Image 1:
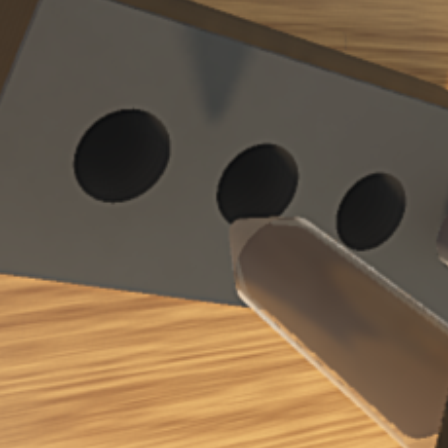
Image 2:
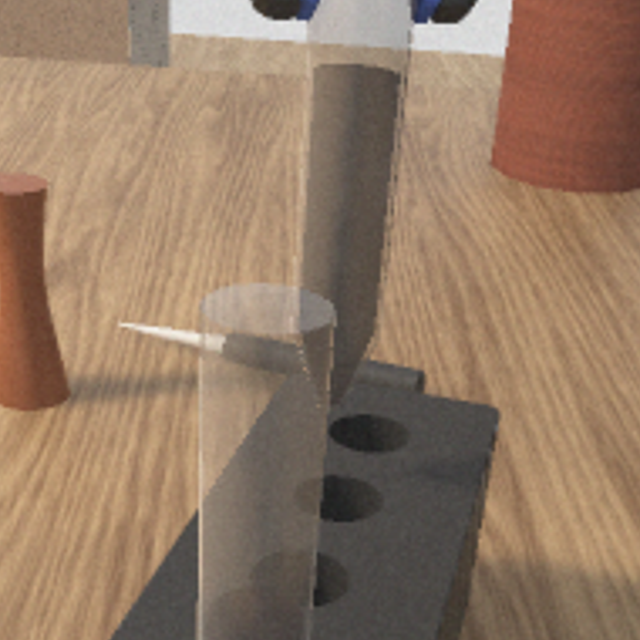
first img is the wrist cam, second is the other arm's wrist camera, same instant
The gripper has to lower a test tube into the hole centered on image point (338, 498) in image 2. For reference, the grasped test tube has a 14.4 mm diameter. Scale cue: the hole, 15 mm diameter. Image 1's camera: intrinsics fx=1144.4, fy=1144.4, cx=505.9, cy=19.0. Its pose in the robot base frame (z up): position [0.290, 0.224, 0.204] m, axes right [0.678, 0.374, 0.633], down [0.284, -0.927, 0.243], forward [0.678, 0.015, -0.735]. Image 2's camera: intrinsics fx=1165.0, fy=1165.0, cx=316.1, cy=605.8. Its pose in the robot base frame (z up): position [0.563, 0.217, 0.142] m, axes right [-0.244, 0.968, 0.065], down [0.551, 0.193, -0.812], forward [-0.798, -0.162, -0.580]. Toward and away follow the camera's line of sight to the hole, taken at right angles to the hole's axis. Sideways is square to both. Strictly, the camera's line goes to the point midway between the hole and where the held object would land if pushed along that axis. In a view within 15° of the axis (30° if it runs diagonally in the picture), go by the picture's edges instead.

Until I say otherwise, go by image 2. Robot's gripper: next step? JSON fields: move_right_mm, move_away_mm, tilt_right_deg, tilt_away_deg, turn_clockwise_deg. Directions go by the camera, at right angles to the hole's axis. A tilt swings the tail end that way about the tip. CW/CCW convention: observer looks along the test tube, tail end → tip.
{"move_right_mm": 2.6, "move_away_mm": -9.1, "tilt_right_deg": 0, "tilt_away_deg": 0, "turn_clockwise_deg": 0}
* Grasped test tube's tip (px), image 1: (239,230)
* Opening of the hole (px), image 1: (258,186)
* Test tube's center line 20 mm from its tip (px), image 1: (304,283)
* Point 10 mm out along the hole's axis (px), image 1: (288,208)
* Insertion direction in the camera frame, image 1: [-0.63, -0.24, 0.73]
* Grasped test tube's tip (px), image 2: (330,406)
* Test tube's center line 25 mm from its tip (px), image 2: (342,257)
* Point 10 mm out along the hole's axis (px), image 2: (343,444)
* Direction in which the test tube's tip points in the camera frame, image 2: [-0.07, 0.81, 0.58]
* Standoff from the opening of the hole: 12 mm
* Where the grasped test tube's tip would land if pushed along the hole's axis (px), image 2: (325,470)
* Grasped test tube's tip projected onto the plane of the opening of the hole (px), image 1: (204,201)
